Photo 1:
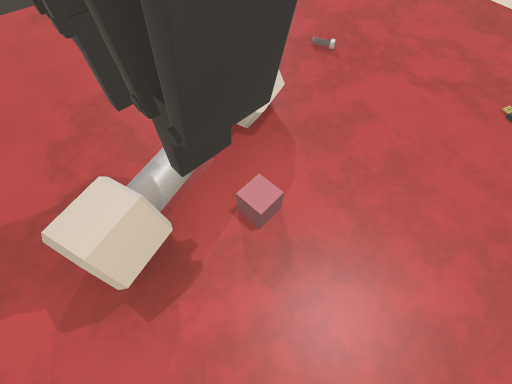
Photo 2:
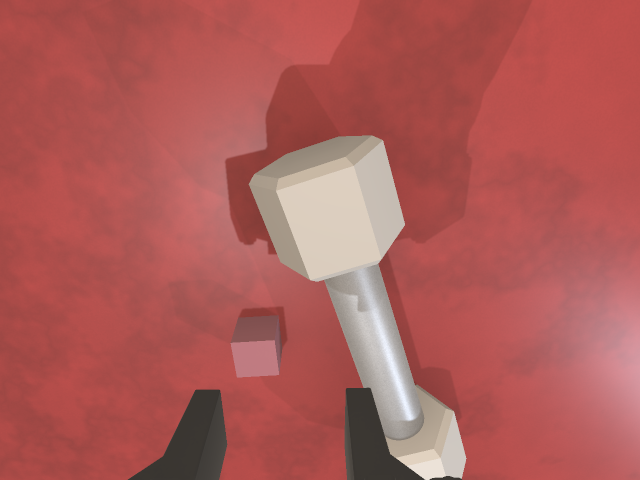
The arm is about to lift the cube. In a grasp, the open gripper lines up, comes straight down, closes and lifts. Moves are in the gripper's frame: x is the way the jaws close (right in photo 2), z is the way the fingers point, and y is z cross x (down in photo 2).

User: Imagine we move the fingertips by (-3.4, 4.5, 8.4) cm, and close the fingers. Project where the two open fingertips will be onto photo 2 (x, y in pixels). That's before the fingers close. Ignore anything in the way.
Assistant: (200, 355) and (268, 355)

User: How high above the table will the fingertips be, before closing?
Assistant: 0.3 cm

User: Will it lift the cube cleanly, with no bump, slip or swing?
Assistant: No
